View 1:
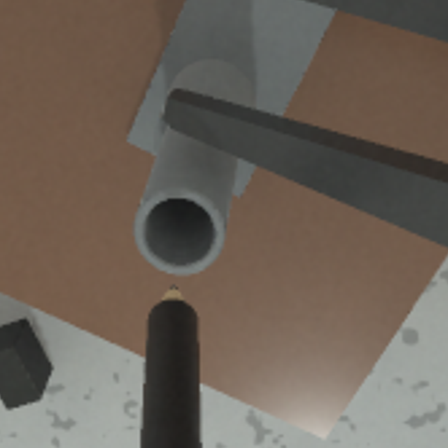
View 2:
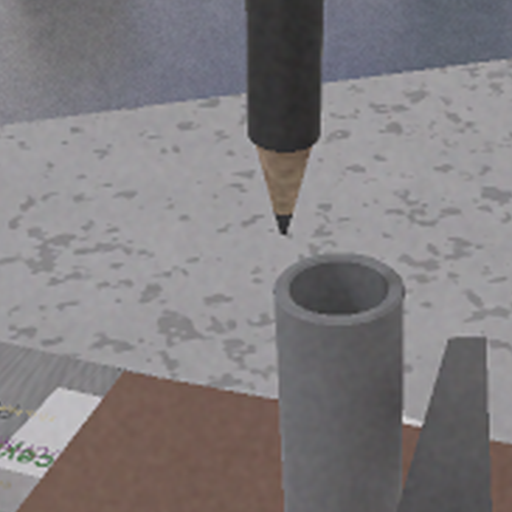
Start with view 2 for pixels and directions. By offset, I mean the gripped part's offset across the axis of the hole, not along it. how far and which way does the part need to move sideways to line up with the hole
6.2 mm right
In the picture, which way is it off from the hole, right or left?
left
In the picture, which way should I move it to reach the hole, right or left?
right
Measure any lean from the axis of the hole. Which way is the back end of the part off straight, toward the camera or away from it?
Toward the camera, by 6°.
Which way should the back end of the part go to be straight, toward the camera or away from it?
Away from the camera, by 6°.
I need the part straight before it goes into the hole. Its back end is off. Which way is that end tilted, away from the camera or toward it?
Toward the camera.
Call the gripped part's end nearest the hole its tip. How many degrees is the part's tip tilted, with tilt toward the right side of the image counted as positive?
-2°
